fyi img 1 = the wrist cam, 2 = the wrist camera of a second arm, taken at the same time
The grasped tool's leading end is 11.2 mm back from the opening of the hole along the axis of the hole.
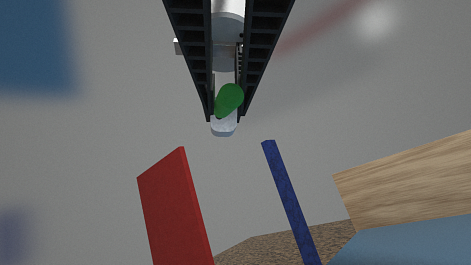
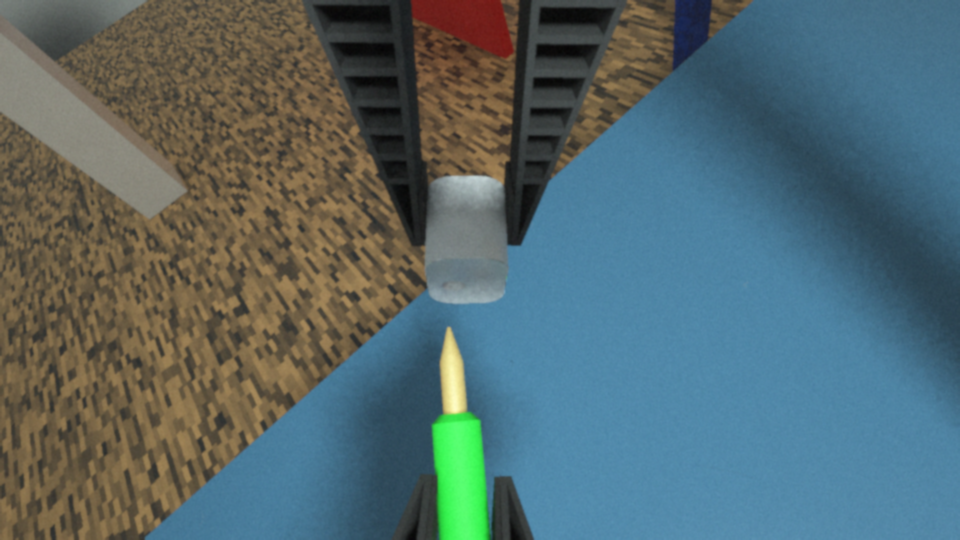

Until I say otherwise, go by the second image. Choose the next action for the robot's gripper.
Swing the grasped tool's back end 5° left and 8° closer to the camera, pivoting on its tip. Shift the grasped tool 1.2 mm right and 1.3 mm closer to the camera. Then push it straight in.
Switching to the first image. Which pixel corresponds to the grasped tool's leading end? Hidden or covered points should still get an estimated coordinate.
(217, 113)
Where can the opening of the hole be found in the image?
(219, 115)
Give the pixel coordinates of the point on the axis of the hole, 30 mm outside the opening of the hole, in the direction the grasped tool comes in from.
(220, 104)
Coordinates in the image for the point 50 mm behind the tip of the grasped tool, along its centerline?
(226, 101)
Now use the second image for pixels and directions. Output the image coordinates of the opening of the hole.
(453, 285)
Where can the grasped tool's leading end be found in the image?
(448, 327)
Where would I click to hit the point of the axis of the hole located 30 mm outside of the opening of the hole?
(452, 400)
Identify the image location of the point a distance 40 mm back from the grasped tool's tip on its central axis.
(461, 496)
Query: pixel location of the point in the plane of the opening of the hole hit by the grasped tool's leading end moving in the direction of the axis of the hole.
(449, 287)
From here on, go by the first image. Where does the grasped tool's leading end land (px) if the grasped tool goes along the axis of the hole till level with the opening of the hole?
(217, 117)
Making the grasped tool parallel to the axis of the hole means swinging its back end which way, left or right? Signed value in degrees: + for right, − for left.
-5
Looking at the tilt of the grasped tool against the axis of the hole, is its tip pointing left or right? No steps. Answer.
Left
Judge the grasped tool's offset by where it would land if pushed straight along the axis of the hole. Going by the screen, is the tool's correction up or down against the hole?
The correction is up on the screen.
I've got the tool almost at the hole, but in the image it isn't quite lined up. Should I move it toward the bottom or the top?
top
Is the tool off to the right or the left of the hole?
It's off to the left.
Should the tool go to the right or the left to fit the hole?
It should go to the right.
